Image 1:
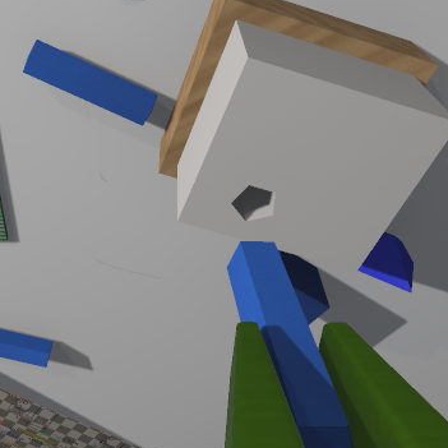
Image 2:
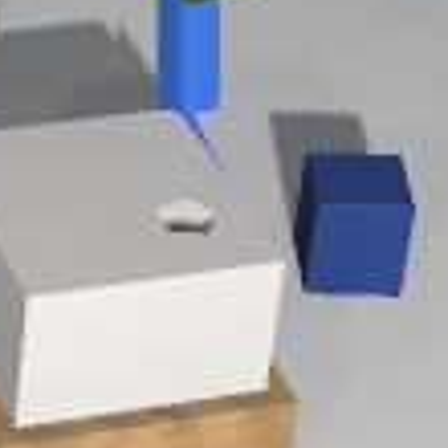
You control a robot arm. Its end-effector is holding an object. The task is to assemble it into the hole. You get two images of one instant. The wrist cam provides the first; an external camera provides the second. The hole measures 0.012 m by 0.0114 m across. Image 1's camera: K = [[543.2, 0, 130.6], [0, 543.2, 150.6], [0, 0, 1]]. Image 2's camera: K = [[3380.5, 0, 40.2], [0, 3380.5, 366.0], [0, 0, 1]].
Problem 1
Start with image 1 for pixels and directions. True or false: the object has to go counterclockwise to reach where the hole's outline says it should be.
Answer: False.
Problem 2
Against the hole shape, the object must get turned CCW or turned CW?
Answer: CW
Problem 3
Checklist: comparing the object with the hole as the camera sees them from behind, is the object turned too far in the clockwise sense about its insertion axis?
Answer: No
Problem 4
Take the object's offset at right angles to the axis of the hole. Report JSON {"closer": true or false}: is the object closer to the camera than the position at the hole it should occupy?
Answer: {"closer": true}
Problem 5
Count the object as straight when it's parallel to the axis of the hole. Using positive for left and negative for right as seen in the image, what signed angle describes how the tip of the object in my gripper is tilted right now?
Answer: 5°
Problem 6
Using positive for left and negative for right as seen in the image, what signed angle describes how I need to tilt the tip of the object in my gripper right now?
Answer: -5°
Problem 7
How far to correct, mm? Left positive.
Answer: -2.6 mm
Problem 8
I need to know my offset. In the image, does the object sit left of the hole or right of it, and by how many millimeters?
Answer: Left of it, 2.6 mm
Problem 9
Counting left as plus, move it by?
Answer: -2.6 mm
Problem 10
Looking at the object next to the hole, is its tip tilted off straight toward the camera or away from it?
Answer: Its tip is tilted off away from the camera.
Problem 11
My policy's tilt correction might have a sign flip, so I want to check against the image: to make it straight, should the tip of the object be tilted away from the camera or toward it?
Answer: The tip should be tilted toward the camera.
